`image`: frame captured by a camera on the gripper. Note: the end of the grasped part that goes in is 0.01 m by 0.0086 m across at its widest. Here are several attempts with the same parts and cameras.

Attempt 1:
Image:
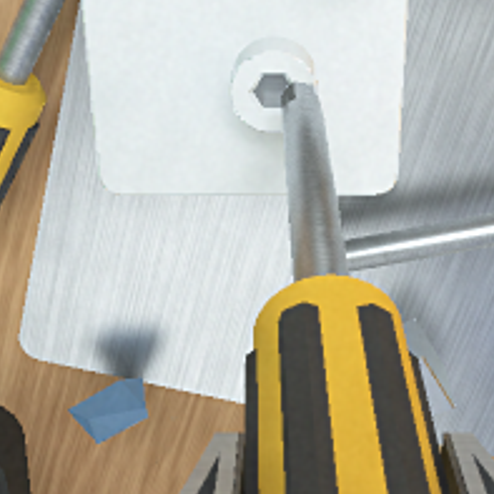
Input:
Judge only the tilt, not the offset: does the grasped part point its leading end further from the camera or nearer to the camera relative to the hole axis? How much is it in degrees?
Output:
4° nearer
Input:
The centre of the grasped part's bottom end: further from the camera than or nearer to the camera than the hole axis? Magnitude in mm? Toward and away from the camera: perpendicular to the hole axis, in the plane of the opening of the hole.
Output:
0.1 mm further

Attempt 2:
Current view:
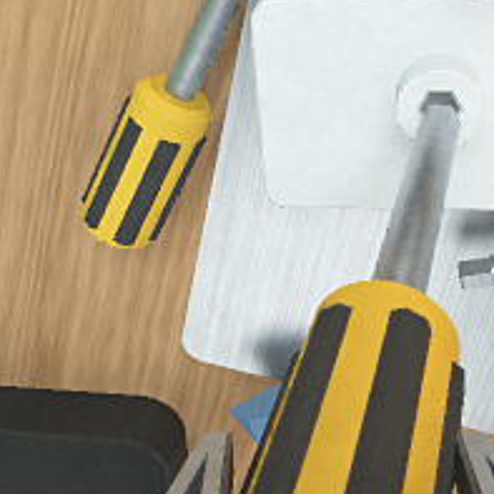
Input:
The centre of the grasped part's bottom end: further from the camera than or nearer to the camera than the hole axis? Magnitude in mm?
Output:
0.0 mm

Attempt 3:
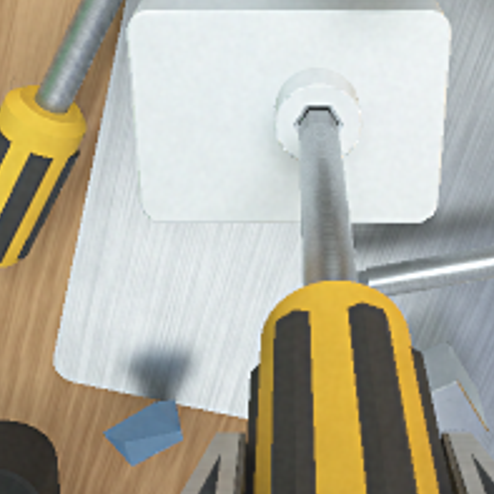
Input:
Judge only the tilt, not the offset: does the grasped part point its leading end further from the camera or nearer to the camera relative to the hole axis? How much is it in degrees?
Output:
0°
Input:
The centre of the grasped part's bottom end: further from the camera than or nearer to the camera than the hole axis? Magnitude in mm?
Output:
0.0 mm

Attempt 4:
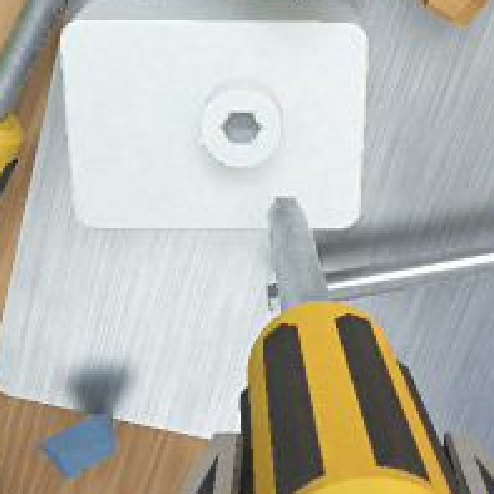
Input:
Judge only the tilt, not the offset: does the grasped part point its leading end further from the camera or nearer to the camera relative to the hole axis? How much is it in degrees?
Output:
9° further
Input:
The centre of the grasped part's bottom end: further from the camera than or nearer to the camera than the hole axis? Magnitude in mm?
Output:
18.2 mm further
